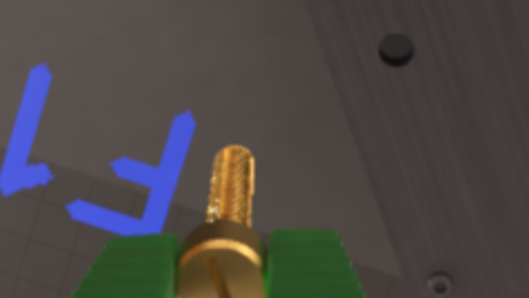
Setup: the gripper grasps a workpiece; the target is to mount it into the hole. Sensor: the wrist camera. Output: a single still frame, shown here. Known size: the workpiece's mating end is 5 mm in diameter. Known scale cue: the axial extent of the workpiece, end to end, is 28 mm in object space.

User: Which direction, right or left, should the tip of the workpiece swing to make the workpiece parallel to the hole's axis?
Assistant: right
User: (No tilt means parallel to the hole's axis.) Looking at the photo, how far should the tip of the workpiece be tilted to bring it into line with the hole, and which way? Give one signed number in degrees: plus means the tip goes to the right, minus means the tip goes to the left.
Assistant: 4.5°
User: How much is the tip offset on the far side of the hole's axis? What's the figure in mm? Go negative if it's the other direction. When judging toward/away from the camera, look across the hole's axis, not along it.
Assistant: +3.4
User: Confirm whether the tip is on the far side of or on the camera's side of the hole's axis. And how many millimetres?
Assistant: 3.4 mm to the far side
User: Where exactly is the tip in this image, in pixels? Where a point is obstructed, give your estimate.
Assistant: (234, 162)
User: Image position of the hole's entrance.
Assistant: (396, 50)
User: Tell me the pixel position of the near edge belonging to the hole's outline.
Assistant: (398, 33)
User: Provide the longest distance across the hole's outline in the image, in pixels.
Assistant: 36
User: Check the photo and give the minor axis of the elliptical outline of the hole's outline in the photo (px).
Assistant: 34
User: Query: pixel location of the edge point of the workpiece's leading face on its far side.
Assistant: (232, 180)
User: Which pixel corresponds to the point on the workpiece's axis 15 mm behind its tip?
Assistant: (227, 221)
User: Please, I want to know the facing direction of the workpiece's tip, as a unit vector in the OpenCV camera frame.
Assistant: [-0.03, -0.19, 0.98]
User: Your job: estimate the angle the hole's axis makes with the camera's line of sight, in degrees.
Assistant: 19.5
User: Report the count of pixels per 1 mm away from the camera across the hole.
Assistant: 6.1
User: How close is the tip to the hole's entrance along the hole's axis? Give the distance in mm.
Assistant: 39.6 mm
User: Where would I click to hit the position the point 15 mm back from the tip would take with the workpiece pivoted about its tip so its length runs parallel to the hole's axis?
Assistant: (217, 221)
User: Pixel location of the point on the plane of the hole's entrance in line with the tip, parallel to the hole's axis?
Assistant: (266, 53)
